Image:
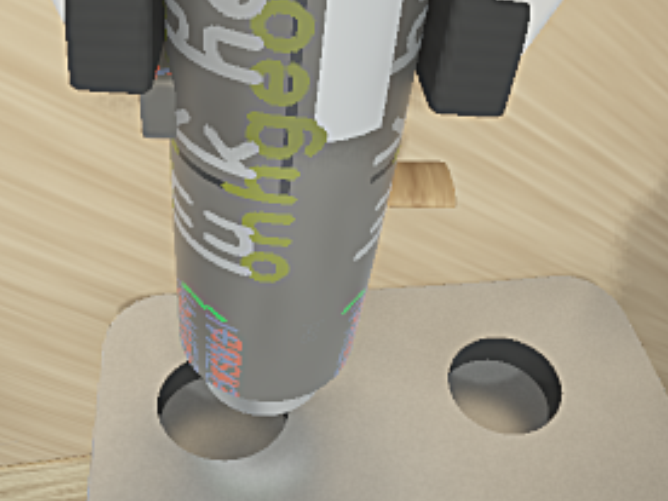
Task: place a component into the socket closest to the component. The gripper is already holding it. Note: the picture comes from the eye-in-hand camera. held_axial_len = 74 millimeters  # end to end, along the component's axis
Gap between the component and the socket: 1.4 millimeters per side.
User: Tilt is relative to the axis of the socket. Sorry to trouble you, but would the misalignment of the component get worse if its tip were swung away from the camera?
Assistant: Yes

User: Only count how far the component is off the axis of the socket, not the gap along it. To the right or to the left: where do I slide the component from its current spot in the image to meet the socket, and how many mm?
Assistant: To the left, 6.2 mm

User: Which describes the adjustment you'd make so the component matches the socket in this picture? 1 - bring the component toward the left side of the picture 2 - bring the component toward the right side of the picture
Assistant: 1

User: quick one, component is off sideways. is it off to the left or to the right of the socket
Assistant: to the right

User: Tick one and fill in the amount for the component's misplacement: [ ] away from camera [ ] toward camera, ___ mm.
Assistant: Away from camera, 2.1 mm

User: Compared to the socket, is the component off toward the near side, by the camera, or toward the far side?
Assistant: Toward the far side, 2.1 mm.
